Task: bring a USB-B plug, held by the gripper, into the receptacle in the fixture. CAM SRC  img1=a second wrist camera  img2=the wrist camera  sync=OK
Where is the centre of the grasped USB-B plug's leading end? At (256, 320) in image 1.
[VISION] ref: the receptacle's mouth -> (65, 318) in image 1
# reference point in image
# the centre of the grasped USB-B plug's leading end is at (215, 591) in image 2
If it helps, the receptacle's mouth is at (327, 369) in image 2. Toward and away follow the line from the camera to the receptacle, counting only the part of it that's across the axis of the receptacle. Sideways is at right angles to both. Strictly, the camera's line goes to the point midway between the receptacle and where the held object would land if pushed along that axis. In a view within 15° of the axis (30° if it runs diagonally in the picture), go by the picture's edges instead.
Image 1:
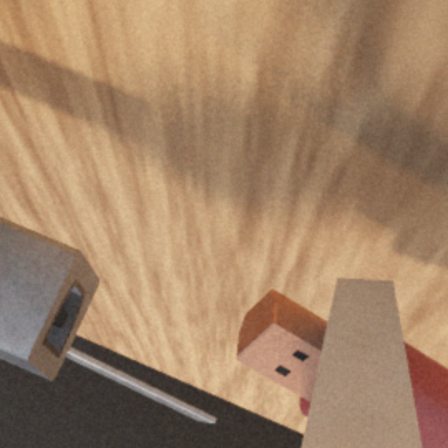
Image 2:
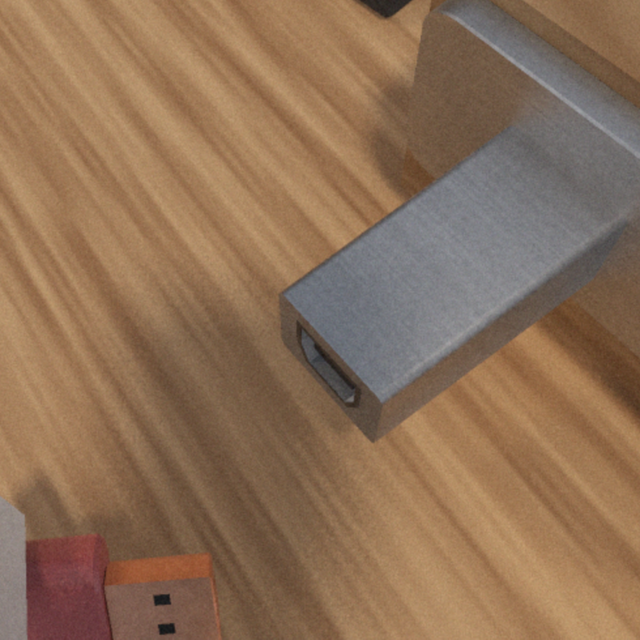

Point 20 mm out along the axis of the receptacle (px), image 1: (203, 377)
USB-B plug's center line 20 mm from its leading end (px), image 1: (379, 393)
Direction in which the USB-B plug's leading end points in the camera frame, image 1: [-0.79, -0.44, -0.42]
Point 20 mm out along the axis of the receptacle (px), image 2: (184, 474)
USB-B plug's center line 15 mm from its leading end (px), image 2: (84, 602)
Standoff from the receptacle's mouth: 24.6 mm
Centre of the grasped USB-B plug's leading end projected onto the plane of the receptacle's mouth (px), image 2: (388, 461)
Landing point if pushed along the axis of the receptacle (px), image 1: (75, 244)
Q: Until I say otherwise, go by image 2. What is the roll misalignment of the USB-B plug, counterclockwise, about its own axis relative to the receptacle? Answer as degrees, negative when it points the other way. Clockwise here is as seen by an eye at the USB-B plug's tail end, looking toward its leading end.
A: -39
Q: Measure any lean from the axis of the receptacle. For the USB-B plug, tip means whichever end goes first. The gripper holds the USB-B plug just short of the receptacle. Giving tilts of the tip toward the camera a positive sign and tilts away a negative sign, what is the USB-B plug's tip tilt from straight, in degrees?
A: +5°
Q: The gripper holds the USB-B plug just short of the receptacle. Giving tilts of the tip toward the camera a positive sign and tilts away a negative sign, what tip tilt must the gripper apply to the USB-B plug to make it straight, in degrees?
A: -5°
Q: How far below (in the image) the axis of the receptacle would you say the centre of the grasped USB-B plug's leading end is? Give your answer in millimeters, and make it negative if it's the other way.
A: 11.9
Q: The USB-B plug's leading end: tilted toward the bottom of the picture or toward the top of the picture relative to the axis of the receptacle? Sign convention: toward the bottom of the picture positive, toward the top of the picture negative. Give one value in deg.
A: 30
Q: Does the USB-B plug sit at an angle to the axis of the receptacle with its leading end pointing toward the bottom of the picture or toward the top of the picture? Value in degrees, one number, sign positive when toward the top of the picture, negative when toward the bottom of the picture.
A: -30
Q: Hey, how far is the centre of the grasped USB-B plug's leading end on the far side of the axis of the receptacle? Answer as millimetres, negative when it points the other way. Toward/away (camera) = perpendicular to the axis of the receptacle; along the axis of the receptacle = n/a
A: 5.3
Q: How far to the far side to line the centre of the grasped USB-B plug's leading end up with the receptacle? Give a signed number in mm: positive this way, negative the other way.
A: -5.3
